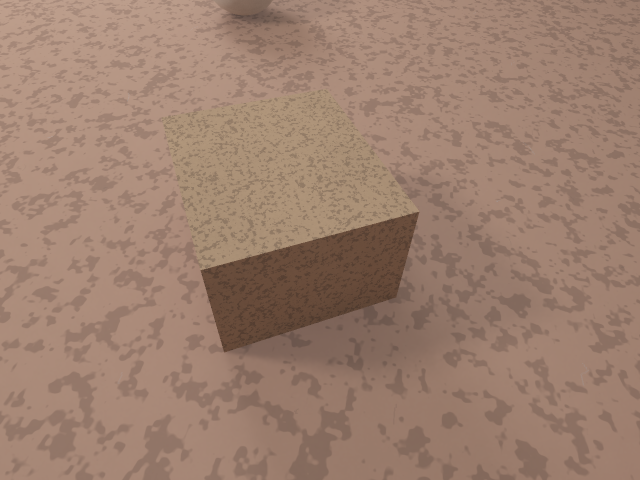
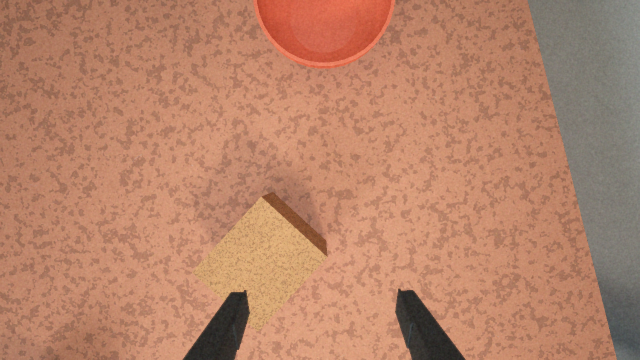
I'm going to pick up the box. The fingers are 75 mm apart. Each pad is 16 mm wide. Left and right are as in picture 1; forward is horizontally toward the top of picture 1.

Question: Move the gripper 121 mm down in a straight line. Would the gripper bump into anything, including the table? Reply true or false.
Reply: true
